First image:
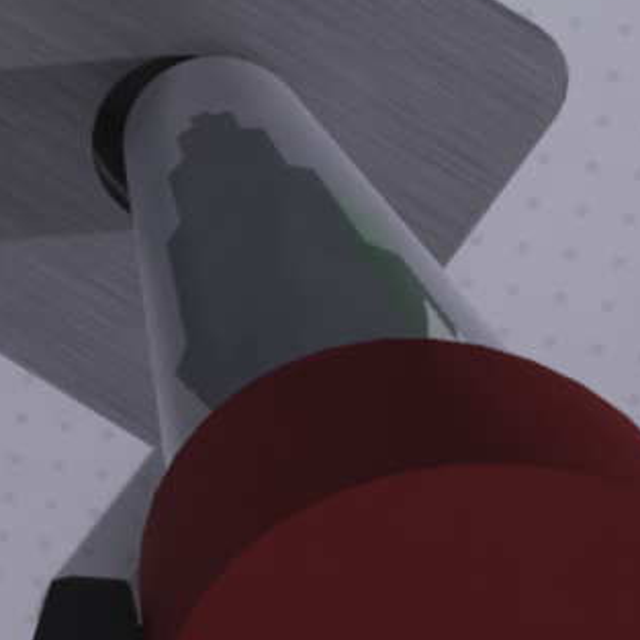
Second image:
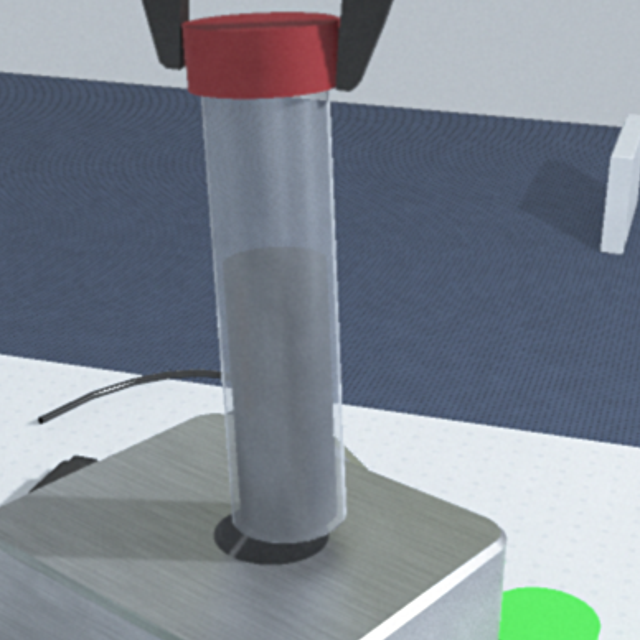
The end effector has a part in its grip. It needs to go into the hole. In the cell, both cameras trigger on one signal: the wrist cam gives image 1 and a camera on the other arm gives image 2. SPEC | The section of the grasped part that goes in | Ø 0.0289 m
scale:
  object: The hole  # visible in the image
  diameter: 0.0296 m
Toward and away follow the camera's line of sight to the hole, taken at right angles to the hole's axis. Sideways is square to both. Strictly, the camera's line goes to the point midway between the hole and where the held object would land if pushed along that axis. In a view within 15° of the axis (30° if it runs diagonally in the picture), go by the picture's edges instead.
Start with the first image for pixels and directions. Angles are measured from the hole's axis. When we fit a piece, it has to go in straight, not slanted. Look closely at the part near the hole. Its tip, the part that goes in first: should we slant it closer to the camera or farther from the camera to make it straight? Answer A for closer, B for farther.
A
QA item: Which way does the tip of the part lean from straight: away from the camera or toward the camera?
The tip leans 4° away from the camera.
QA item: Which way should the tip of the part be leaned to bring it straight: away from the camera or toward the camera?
The tip should be leaned 4° toward the camera.
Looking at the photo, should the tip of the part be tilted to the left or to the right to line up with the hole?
To the left.
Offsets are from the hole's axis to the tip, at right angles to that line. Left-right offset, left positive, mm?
-4.4 mm
